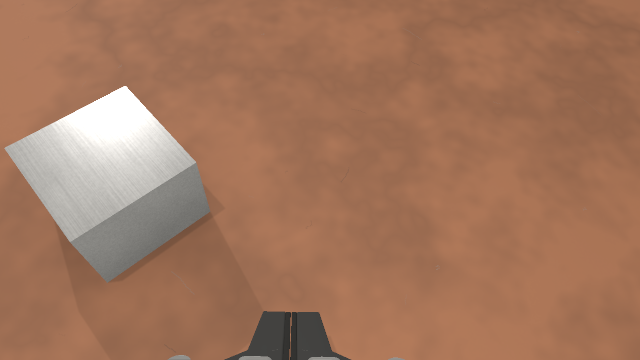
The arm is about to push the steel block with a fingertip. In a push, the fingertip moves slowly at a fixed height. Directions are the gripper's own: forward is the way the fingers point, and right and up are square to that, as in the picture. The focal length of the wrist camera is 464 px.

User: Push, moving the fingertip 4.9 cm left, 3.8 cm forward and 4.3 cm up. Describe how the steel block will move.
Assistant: It slides, and turns counterclockwise by about 20° (seen from above).
